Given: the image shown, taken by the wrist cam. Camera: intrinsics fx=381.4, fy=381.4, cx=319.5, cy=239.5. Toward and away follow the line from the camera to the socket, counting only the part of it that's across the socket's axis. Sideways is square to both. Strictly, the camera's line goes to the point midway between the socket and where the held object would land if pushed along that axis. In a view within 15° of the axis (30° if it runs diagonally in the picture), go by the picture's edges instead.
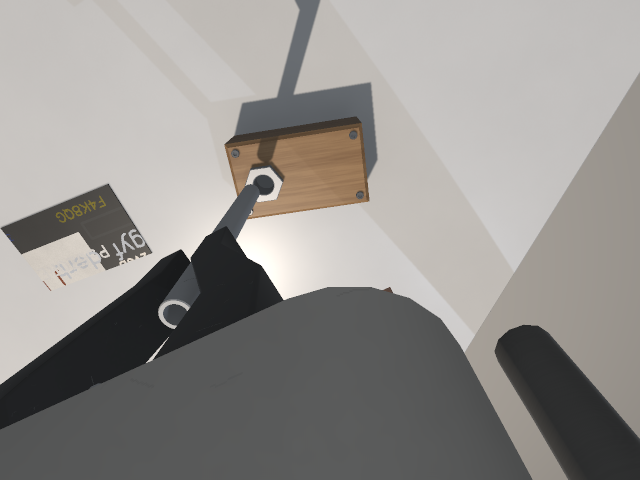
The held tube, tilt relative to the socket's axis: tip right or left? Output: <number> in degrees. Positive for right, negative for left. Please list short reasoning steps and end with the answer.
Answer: Tip at (251, 192)
50 mm back along its center line: (230, 226)
If it were straight, that would be at (232, 230)
The difference has a component of 3.3 px left
At about 2.58 px/mm, that's 3.3 / 2.58 = 1.3 mm
Its rear end leans asin(1.3 / 50) = 1° that way, so its tip points right
Answer: 1
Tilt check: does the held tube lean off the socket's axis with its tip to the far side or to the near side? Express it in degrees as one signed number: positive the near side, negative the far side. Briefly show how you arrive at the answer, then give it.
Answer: If it were straight, the held tube would be seen about 20° from end-on
It's seen about 18° from end-on
Its rear end leans 20 - 18 = 2° to the near side, so its tip points to the far side
Answer: -2
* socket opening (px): (263, 185)
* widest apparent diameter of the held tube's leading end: 17 px
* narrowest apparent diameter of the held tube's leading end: 16 px
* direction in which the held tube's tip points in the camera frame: [0.00, -0.38, 0.92]
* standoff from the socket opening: 18.7 mm
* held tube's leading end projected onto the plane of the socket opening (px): (256, 182)
